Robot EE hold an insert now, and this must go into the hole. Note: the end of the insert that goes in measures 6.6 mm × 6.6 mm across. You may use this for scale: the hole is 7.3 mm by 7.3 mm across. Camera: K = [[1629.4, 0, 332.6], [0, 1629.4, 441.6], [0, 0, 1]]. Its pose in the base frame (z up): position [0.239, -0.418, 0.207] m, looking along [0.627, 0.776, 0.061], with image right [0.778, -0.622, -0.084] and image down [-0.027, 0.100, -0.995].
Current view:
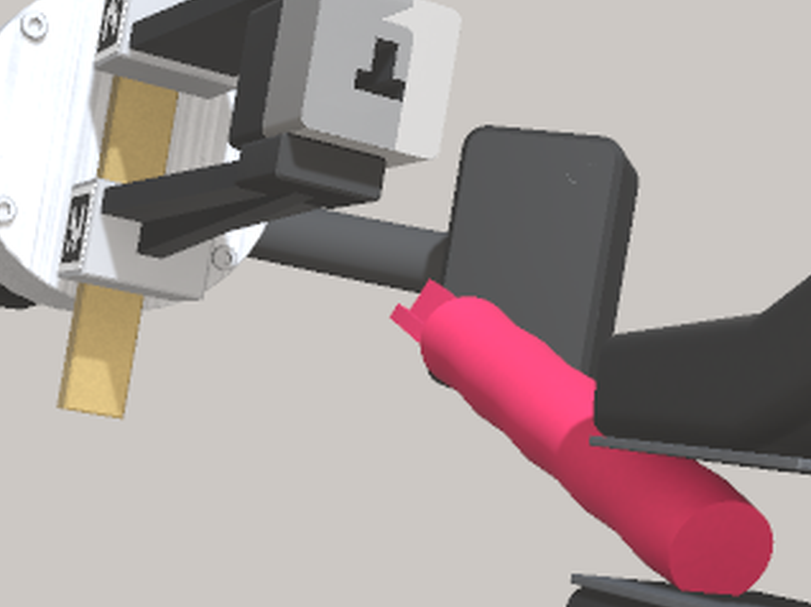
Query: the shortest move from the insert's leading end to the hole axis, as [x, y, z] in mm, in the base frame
[1.3, -5.2, 30.8]
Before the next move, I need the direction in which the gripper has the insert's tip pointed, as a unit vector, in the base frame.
[0.25, 0.84, 0.49]
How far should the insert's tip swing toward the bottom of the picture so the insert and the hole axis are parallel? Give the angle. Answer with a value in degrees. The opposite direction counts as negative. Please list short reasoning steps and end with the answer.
Tip at (422, 305)
50 mm back along its center line: (635, 481)
If it were straight, that would be at (664, 298)
The difference has a component of 176.9 px toward the bottom of the picture
At about 10.25 px/mm, that's 176.9 / 10.25 = 17.3 mm
Its tail end leans asin(17.3 / 50) = 20° that way, so its tip points toward the top of the picture
Answer: 20
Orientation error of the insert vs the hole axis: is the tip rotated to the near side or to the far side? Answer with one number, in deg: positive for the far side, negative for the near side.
5
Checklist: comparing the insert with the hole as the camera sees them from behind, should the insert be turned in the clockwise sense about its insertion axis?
No
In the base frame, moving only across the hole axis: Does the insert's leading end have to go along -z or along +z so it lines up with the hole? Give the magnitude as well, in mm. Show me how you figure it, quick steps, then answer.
Move toward the bottom of the picture ≈ -30.3 mm, along [0.21, 0.10, -0.97]
Move to the far side ≈ 8.0 mm, along [0.95, -0.28, 0.17]
z: -30.3 × -0.97 + 8.0 × 0.17 = 30.8 mm
Answer: +z, 30.8 mm
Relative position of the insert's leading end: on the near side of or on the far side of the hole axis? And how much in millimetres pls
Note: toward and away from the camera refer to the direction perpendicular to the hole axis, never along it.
Near side, 8.0 mm
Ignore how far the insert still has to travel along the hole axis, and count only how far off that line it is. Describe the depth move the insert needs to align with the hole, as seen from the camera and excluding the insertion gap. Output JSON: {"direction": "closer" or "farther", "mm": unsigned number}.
{"direction": "farther", "mm": 8.0}
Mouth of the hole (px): (382, 67)
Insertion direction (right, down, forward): [-0.41, -0.06, 0.91]
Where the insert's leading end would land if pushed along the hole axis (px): (369, 307)
